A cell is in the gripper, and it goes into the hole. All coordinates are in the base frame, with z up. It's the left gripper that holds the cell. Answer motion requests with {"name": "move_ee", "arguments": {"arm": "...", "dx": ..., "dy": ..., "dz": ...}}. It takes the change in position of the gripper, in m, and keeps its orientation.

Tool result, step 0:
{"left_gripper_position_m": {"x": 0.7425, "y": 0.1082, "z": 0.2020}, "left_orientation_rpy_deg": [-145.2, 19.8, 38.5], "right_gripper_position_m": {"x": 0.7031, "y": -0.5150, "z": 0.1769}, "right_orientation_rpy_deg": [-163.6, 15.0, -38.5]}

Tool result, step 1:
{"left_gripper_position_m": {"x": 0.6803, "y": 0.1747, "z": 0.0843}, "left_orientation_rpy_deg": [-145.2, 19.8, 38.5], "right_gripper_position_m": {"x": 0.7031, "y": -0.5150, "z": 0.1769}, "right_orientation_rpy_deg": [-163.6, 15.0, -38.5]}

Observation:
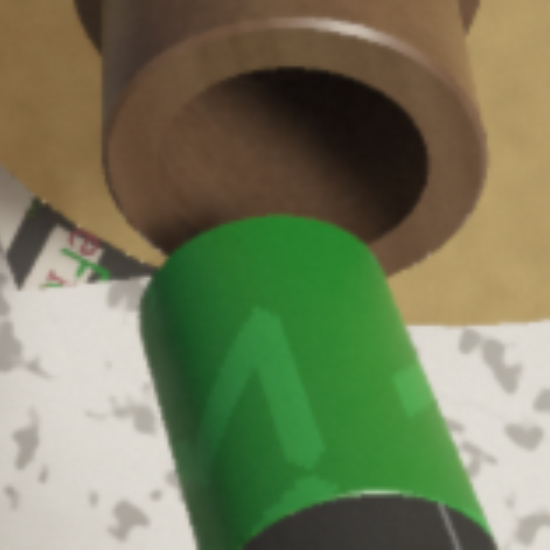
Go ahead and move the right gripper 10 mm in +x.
{"name": "move_ee", "arguments": {"arm": "right", "dx": 0.0100, "dy": 0.0000, "dz": 0.0000}}
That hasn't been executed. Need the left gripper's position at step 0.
{"x": 0.7425, "y": 0.1082, "z": 0.2020}
